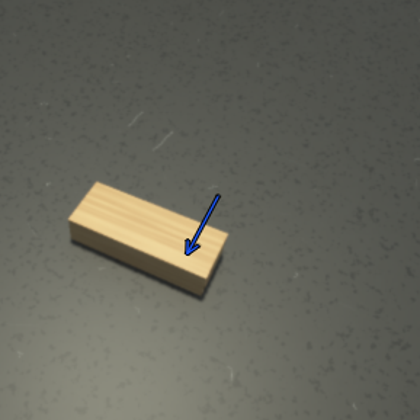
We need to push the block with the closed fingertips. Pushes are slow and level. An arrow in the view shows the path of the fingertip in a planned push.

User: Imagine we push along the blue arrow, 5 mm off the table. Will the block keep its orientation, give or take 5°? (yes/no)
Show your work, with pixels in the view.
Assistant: The push goes from (218, 196) to (187, 253).
In the view, it goes mostly down.
The center of mass is at (146, 236).
The push's line passes right of the center of mass.
Pushing down, right of the center of mass, turns it clockwise.
Answer: no
